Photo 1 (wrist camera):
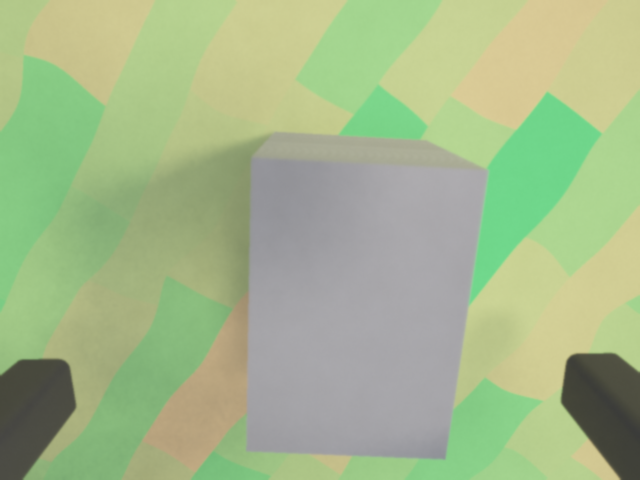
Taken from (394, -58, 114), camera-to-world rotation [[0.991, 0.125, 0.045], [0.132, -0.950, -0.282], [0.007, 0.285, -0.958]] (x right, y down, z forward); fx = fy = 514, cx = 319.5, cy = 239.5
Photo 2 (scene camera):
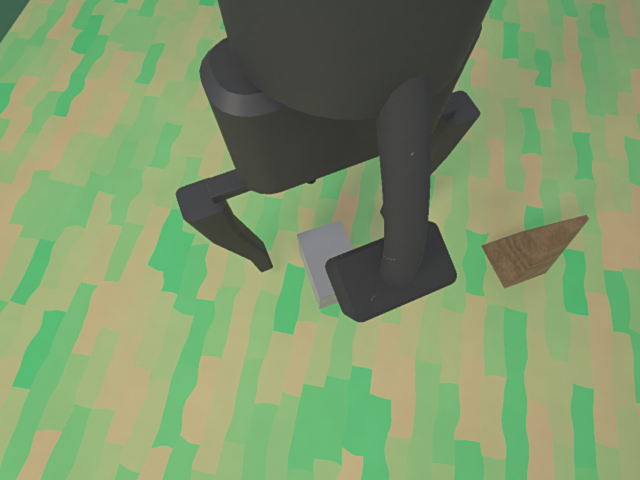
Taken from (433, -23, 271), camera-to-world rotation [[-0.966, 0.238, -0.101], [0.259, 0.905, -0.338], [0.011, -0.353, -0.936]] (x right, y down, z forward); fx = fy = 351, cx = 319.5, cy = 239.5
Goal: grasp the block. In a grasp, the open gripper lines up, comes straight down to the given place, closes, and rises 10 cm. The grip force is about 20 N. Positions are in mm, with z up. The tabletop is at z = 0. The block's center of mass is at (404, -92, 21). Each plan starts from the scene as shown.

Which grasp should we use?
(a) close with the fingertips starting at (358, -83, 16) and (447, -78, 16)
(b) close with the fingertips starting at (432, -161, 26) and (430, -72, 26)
(a)

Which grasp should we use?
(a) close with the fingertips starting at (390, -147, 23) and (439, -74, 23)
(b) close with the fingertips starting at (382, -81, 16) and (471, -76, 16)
(b)

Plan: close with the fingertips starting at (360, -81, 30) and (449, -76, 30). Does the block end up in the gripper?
Yes

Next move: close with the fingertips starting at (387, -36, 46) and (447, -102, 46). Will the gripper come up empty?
Yes.

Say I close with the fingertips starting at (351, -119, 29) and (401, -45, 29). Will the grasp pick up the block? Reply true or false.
false

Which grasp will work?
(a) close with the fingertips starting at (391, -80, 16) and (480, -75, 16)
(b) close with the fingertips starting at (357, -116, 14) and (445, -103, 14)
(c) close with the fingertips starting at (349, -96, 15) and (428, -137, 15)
(b)

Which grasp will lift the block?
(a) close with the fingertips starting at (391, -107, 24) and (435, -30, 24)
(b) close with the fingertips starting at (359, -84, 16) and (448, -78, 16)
(b)

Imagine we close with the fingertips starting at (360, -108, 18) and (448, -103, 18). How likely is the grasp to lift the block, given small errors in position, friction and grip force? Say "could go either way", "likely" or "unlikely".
likely
